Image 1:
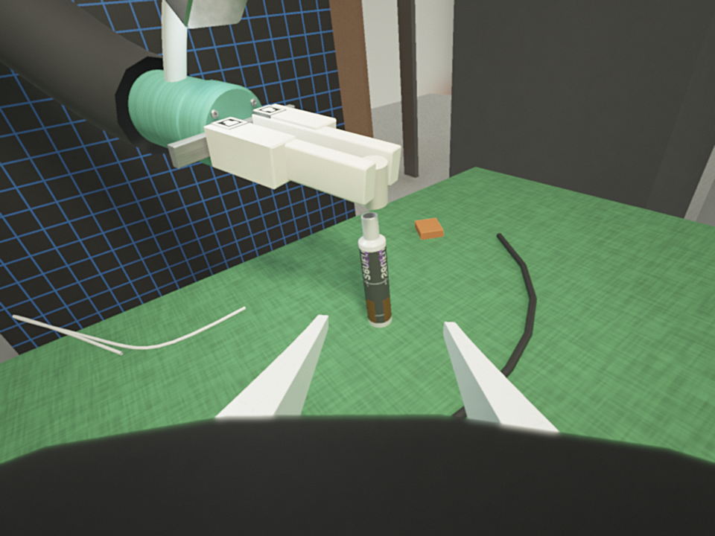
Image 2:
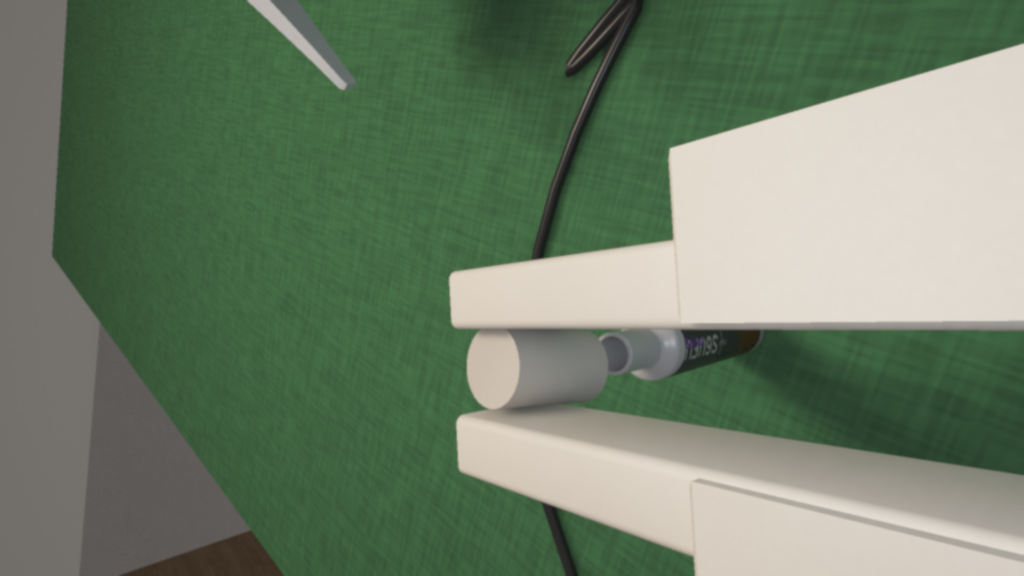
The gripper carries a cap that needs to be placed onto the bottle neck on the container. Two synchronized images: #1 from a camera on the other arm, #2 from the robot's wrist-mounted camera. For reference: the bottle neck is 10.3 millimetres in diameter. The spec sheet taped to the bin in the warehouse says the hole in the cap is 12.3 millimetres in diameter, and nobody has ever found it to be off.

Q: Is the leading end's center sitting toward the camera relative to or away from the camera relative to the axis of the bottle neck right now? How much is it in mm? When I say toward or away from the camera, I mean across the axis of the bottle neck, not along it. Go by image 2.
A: Away, 3.6 mm

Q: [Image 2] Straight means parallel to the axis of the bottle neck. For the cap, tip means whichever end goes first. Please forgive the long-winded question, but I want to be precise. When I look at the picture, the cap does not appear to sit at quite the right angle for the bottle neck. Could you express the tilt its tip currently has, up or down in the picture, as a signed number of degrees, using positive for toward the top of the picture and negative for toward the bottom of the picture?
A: -8°

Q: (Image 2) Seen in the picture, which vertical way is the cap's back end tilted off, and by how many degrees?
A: Up, 8°

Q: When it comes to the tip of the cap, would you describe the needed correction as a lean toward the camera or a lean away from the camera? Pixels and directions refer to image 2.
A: Away

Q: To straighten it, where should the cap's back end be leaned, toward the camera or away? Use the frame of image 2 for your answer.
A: It should be leaned toward the camera.
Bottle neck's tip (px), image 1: (369, 215)
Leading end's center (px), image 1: (374, 202)
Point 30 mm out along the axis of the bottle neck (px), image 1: (364, 168)
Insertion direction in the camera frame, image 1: [0.11, 0.83, 0.55]
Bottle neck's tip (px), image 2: (612, 354)
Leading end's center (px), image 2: (580, 365)
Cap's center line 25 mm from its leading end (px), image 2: (496, 366)
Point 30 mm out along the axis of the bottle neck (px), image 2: (532, 370)
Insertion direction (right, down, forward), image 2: [0.65, -0.01, 0.76]
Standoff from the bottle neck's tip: 8.7 mm
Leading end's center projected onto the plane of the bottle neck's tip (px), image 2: (600, 361)
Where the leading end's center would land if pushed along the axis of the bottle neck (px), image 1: (375, 215)
